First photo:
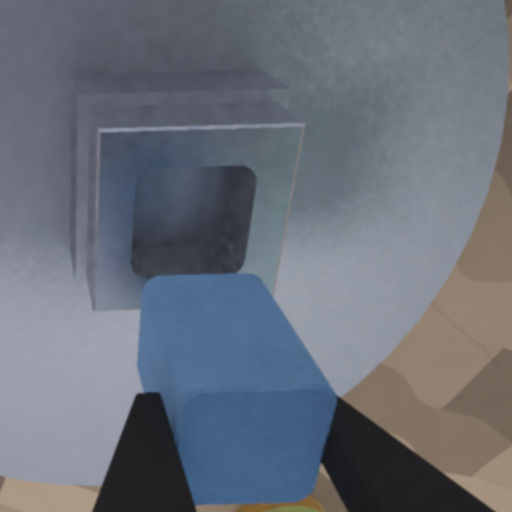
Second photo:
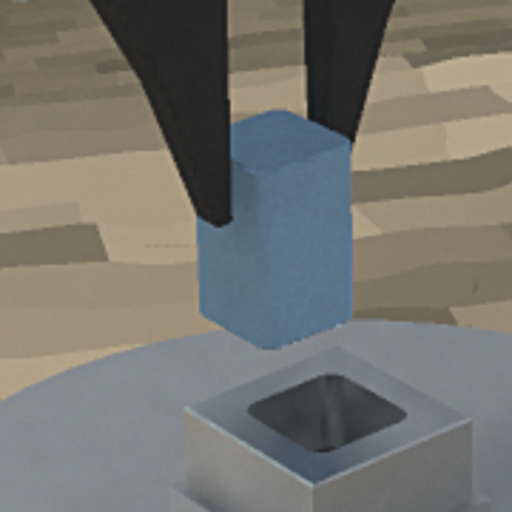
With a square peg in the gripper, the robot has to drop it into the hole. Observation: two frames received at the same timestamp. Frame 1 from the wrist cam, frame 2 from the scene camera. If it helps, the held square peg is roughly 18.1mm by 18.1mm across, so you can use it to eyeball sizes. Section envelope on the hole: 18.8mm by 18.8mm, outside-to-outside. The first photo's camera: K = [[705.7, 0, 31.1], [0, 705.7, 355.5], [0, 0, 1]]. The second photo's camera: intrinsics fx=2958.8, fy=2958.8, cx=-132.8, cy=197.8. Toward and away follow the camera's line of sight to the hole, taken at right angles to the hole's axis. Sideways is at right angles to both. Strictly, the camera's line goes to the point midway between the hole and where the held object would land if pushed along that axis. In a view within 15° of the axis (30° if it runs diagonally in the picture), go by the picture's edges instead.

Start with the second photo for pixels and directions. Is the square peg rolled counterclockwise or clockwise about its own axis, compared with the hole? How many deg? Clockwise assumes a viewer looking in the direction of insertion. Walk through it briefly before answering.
Across its tip, its midline runs from [231, 332] to [319, 298]
Matched to the hole, that would run from [231, 332] to [319, 298]
So it's rolled about 0°
Answer: 0 deg
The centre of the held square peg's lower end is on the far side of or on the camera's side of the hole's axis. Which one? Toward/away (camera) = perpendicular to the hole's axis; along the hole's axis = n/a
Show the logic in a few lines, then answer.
The second photo: tip at [276, 315], hole at [326, 412]
The first photo: tip at [197, 326], hole at [191, 224]
Let g be the gap along the axis, d the offset away from the second photo's camera, and s the offset to the right in the second photo
s ≈ -7.2 mm
In the second photo it looks 14.8 mm out along the axis: 0.87 g + 0.49 d = 14.8
In the first photo it looks -6.5 mm across the axis (right is positive): -0.94 d - 0.34 s = -6.5
Solving: g = 11.7 mm, d = 9.5 mm
Answer: far side
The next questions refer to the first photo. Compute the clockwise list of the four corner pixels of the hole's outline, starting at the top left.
[136, 168], [259, 164], [242, 276], [129, 279]
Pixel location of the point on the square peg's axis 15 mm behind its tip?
[221, 381]
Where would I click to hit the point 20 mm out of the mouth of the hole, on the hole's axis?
[222, 280]
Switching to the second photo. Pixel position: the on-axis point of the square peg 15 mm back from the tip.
[273, 227]
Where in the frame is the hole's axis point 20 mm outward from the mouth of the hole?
[323, 295]
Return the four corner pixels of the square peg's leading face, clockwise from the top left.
[196, 312], [284, 279], [356, 318], [267, 353]
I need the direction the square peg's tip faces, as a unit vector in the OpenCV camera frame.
[0.08, 0.90, 0.42]
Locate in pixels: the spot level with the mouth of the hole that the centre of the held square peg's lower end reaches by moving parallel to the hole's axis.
[277, 382]
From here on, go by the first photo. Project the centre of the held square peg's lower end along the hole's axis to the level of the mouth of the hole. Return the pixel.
[182, 291]
